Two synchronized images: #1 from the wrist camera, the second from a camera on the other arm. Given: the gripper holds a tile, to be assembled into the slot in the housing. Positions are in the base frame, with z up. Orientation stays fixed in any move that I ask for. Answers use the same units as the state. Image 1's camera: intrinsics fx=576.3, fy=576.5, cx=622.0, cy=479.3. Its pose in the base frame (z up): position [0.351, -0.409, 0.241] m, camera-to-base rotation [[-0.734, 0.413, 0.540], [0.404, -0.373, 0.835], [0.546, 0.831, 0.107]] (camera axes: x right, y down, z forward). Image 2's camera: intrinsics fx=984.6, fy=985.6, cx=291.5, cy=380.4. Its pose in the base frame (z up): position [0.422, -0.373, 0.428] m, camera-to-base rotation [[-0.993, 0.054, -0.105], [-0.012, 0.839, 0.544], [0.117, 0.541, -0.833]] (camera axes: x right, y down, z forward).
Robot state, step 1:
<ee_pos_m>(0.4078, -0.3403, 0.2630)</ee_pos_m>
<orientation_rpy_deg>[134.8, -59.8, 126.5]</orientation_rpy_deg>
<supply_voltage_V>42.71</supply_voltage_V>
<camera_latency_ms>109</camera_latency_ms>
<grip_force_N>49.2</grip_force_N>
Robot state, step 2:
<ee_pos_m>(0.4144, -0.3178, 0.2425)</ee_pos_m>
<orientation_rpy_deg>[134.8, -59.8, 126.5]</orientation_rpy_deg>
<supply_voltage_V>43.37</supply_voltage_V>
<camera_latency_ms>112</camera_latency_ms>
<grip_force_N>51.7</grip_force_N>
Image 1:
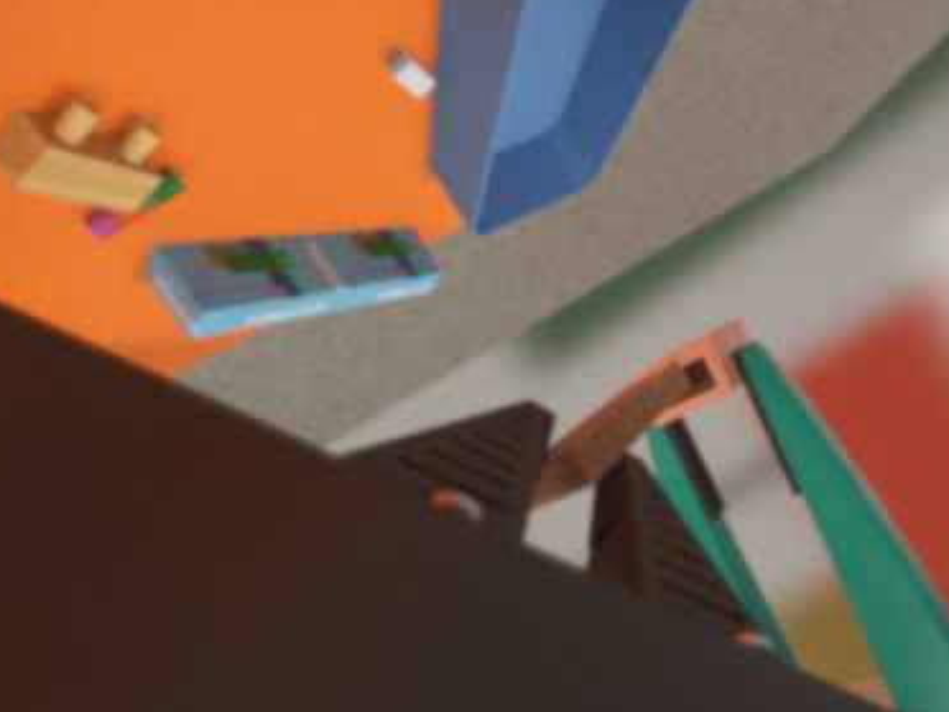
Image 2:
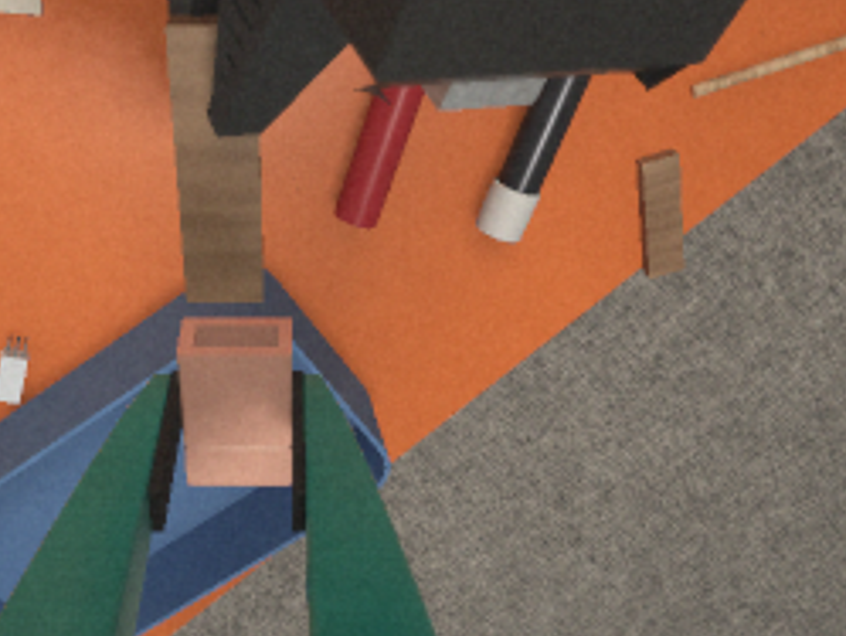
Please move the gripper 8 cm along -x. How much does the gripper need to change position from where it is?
(-0.0800, 0.0000, 0.0000)
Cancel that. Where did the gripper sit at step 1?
(0.4078, -0.3403, 0.2630)
